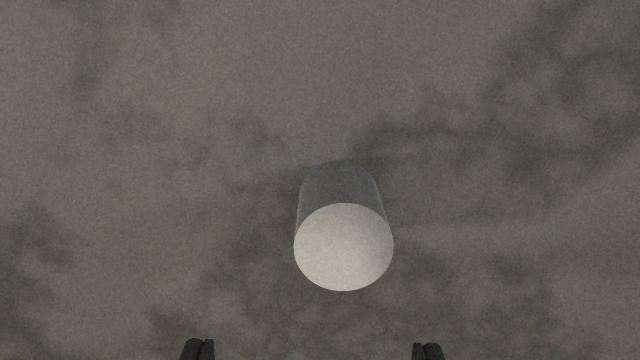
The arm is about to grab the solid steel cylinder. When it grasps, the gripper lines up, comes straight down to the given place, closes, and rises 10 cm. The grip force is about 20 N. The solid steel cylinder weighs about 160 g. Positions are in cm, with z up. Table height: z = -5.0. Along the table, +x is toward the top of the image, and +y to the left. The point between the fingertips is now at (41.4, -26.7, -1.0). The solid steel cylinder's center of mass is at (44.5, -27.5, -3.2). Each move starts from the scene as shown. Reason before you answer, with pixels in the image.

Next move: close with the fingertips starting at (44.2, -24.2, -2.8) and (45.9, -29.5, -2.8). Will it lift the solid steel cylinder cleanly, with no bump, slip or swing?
Open fingertips: (230, 235) and (411, 184)
Their height above the table: 2.2 cm
Way in: clear.
The fingers overlap it by 1.3 cm from their tips.
Width at the pads: 2.6 cm
Once gripped, the pads press on it about 15° from head-on.
Weight: about 160 g
Center of mass: (340, 220), 0.7 cm horizontally from the middle of where it's gripped
The pads can hold that.
Answer: Yes.

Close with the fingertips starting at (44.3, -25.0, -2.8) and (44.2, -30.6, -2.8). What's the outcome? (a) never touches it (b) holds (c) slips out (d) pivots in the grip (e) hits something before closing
Open fingertips: (256, 232) and (441, 235)
Their height above the table: 2.2 cm
Way in: clear.
The fingers overlap it by 1.4 cm from their tips.
Width at the pads: 2.6 cm
Once gripped, the pads press on it head-on.
Weight: about 160 g
Center of mass: (340, 220), 0.3 cm horizontally from the middle of where it's gripped
The pads can hold that.
Answer: b

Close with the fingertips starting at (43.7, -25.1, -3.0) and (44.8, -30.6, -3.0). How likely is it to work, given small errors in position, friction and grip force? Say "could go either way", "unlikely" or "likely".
Open fingertips: (261, 246) and (442, 215)
Their height above the table: 2.0 cm
Way in: clear.
The fingers overlap it by 1.6 cm from their tips.
Width at the pads: 2.6 cm
Once gripped, the pads press on it head-on.
Weight: about 160 g
Center of mass: (340, 220), 0.4 cm horizontally from the middle of where it's gripped
The pads can hold that.
Answer: likely
